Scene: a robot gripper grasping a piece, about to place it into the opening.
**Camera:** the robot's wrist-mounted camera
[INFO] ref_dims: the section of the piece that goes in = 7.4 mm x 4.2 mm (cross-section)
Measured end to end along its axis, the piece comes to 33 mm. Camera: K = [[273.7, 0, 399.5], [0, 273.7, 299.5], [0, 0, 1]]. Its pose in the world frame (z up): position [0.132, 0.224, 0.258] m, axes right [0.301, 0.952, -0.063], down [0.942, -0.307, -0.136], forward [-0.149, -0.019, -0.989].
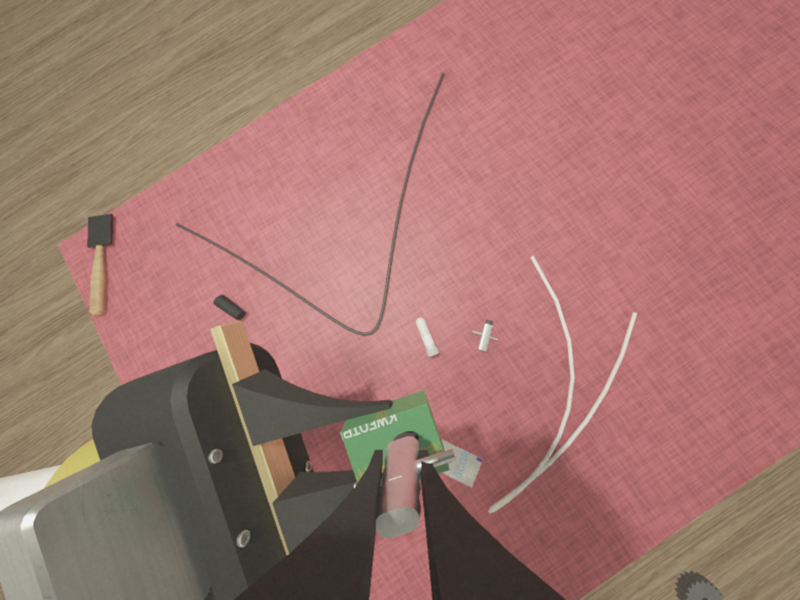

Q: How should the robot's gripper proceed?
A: Move the piece 1.4 mm to the right and 5.0 mm further from the camera. Then slide it straight in.
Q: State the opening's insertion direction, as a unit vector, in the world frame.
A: [-0.14, 0.00, -0.99]
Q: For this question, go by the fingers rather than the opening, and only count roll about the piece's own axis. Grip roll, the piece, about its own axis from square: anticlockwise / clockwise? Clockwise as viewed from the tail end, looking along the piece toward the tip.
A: anticlockwise
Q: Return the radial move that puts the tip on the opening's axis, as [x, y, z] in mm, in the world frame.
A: [5.1, -0.2, -0.7]
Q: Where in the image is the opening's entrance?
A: (407,439)
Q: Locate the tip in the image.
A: (403,439)
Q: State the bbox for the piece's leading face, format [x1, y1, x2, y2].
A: [392, 431, 414, 446]
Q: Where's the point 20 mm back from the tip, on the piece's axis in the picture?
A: (400,479)
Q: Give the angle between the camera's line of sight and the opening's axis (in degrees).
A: 27°
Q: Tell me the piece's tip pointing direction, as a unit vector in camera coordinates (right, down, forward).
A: [0.05, -0.01, 1.00]
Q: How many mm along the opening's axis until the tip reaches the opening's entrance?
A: 9.8 mm
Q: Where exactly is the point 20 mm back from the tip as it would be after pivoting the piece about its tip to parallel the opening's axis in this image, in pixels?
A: (402,479)
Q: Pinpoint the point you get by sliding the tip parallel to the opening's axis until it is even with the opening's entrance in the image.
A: (403,425)
